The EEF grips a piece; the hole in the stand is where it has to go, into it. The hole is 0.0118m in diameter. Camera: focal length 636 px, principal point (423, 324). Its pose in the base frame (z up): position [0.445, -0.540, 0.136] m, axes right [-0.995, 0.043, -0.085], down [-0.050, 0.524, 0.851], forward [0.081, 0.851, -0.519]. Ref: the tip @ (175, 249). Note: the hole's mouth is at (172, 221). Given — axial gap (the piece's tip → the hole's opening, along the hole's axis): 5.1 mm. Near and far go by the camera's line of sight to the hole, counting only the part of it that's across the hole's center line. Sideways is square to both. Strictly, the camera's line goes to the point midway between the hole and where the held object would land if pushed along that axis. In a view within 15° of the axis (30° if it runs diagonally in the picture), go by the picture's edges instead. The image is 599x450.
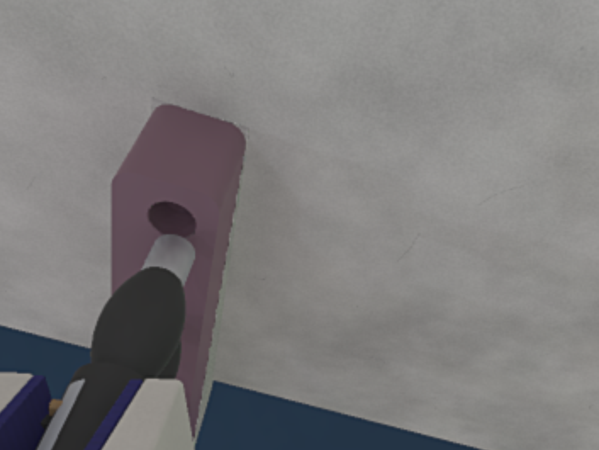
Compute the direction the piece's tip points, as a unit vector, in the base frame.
[0.09, 0.23, -0.97]
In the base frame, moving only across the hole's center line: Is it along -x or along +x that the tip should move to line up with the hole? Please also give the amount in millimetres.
0.7 mm +x
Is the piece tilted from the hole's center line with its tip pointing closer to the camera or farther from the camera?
Farther
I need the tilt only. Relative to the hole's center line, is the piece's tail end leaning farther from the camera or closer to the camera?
Closer
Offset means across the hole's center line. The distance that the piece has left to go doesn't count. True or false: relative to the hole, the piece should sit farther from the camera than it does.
False
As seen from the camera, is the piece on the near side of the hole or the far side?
far
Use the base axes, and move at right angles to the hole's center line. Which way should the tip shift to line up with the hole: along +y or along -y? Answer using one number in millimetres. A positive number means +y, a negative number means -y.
-5.1
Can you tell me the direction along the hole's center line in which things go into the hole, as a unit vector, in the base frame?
[0.08, 0.19, -0.98]
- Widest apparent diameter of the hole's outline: 50 px
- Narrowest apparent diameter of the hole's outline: 33 px
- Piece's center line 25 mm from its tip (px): (145, 317)
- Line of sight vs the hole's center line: 43°
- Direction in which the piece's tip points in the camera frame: [0.00, -0.71, 0.71]
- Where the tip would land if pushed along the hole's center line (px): (180, 236)
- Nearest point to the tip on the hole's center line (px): (166, 233)
